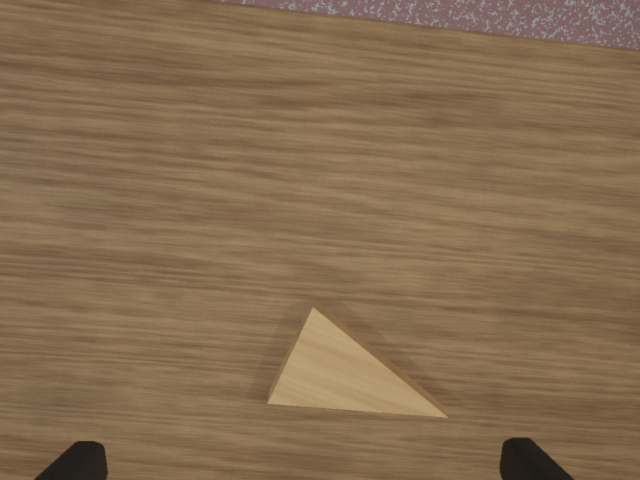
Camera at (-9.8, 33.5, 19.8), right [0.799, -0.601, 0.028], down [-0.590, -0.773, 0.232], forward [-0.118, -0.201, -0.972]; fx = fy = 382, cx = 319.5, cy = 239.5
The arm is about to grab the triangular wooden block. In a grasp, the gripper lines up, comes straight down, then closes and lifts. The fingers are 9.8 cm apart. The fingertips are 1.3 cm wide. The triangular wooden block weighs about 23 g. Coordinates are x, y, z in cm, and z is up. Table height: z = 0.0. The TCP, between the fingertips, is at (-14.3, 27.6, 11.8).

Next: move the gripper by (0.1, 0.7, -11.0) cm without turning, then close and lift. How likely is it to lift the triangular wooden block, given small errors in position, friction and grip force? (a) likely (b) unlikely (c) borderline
b
